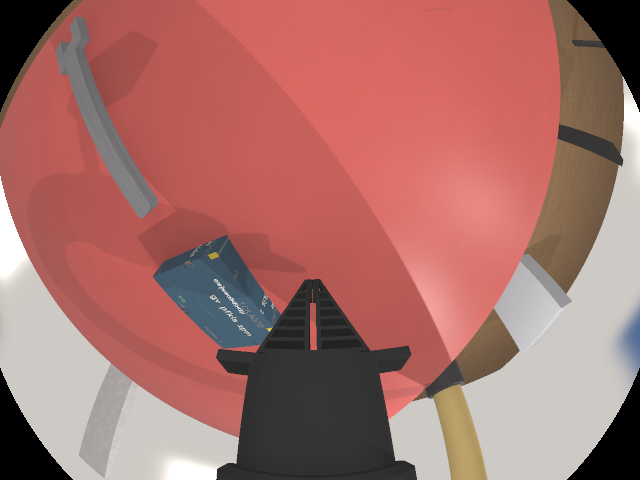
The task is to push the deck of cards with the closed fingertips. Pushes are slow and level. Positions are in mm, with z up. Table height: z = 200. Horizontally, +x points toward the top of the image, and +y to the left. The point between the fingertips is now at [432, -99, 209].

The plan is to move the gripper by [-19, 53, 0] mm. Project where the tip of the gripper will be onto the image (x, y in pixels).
[242, 299]

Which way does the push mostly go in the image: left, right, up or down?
left

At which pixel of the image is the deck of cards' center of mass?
[222, 304]

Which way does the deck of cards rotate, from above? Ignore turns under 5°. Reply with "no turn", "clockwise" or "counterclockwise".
no turn

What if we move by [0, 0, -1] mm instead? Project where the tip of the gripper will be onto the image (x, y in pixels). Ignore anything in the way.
[312, 280]
